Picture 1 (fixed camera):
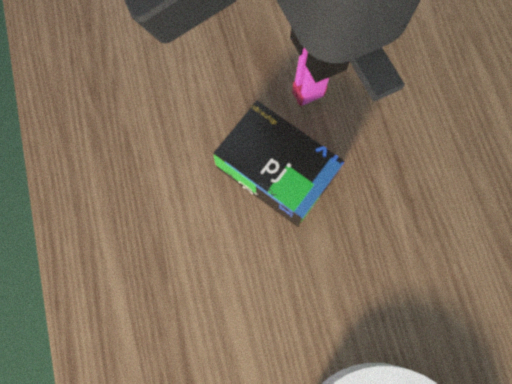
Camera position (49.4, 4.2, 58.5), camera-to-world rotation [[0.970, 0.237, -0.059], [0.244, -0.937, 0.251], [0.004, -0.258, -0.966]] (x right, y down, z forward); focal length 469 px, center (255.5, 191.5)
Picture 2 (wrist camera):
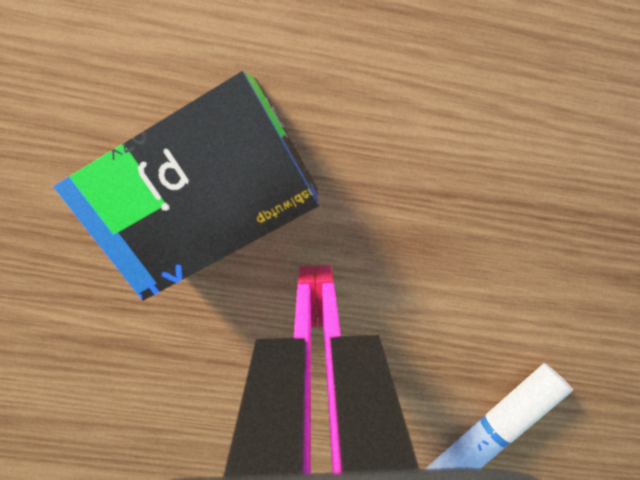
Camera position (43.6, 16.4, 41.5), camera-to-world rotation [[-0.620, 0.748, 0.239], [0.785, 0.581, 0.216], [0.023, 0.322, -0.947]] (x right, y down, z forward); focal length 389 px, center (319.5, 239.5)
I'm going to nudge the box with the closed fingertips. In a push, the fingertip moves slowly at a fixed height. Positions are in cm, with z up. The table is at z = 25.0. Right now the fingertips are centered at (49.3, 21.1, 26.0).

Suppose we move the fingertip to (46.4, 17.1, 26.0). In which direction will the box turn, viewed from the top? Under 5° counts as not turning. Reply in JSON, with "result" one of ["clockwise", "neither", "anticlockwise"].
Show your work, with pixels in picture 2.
The push goes from (316, 288) to (281, 178).
In picture 2, it goes mostly up.
The center of mass is at (201, 187). Projected to the push's height, it's at (205, 183).
The push's line passes right of the center of mass.
Pushing up, right of the center of mass, turns it counterclockwise.
Answer: {"result": "anticlockwise"}

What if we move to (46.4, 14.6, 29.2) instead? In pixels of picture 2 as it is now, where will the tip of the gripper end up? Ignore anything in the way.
(209, 145)
